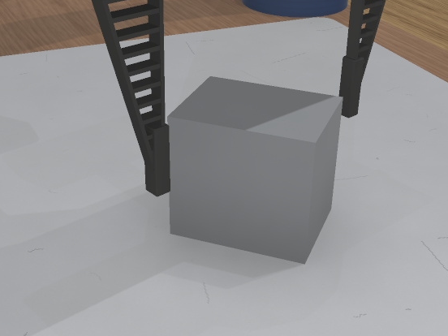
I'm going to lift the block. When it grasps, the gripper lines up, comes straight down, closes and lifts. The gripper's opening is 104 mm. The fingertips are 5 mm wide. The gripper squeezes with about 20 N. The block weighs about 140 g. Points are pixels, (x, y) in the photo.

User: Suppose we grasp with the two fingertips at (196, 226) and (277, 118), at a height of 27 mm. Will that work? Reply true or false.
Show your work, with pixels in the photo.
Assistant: Way in: clear.
The fingers overlap it by 29 mm from their tips.
Width at the pads: 46 mm
Once gripped, the pads press on it head-on.
Weight: about 140 g
Center of mass: (255, 166), 6 mm horizontally from the middle of where it's gripped
The pads can hold that.
Answer: true
